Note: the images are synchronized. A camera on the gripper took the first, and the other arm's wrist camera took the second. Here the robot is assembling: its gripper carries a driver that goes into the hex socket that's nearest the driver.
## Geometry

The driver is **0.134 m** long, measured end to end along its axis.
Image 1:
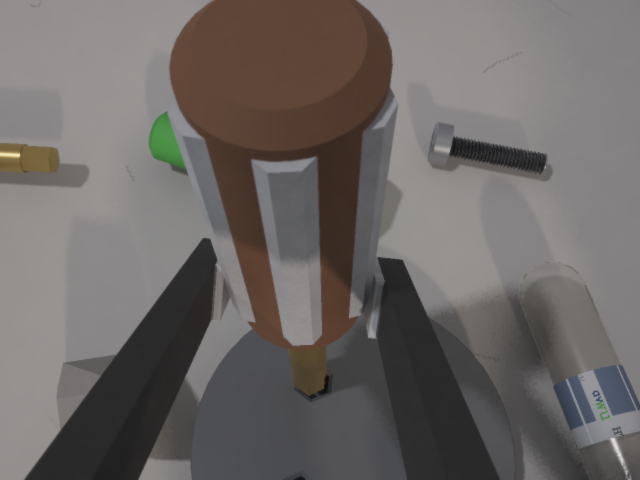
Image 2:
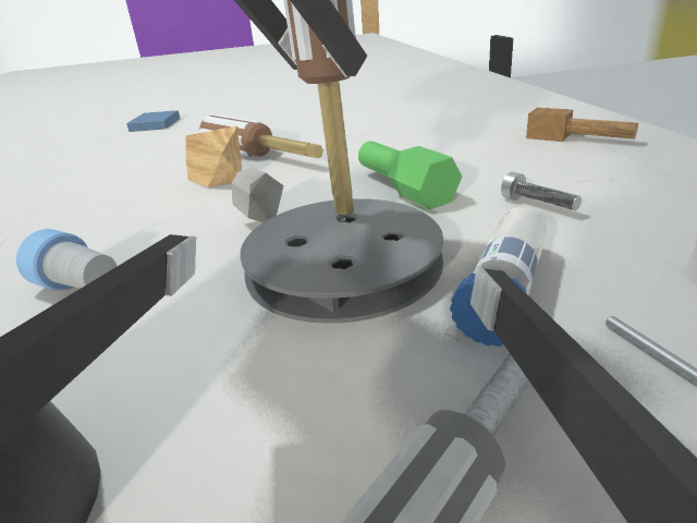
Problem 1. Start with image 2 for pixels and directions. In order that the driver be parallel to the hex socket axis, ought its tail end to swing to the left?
no
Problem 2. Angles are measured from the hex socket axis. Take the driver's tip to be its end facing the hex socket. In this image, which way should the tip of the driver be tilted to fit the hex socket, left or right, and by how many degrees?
Left, 2 degrees
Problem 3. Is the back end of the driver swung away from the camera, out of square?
Yes
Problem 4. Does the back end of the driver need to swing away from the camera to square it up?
No
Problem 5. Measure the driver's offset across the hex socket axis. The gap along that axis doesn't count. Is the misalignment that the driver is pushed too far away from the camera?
Yes
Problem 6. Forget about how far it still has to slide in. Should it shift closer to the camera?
Yes
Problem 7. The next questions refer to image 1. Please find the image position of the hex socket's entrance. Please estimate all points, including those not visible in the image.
(313, 381)
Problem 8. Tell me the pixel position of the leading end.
(310, 379)
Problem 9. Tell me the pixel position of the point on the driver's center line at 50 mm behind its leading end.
(304, 317)
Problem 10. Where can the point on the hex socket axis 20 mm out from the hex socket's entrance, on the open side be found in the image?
(316, 362)
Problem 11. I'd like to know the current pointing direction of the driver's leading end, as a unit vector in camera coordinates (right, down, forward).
[0.02, 0.46, 0.89]
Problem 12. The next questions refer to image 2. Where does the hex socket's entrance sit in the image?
(347, 217)
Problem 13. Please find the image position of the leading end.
(344, 212)
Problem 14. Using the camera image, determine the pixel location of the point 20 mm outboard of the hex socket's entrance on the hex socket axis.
(343, 179)
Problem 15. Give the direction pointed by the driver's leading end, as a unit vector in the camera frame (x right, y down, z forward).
[0.12, 0.90, 0.43]
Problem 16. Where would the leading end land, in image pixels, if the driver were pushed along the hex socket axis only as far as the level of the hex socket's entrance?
(345, 217)
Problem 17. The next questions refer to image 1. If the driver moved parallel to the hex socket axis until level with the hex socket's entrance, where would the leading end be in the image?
(309, 382)
